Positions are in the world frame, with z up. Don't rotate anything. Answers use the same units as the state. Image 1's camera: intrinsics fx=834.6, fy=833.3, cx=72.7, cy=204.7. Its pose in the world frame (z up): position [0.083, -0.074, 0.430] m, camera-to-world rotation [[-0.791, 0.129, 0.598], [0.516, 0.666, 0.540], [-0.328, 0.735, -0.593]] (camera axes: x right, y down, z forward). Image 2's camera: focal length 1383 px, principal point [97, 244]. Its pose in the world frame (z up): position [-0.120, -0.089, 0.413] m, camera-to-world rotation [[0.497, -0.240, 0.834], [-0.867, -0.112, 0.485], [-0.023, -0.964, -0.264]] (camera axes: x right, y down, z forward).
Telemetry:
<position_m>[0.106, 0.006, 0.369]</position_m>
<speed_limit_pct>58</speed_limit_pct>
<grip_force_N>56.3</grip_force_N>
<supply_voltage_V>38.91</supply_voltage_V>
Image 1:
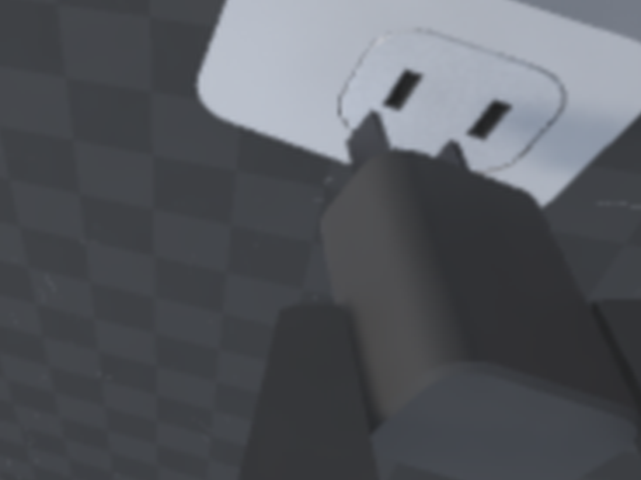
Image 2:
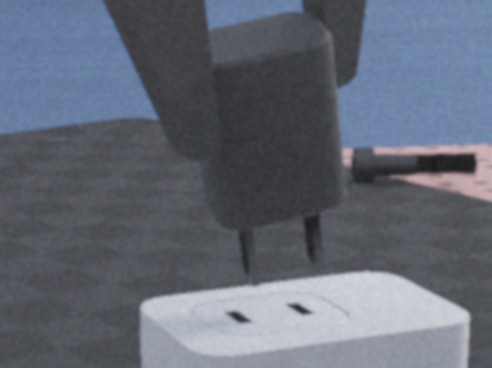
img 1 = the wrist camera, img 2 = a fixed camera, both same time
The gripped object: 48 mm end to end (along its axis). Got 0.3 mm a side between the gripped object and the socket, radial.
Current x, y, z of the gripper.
[0.106, 0.006, 0.369]
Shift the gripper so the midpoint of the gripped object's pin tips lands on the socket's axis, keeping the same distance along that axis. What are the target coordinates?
[0.101, 0.007, 0.369]
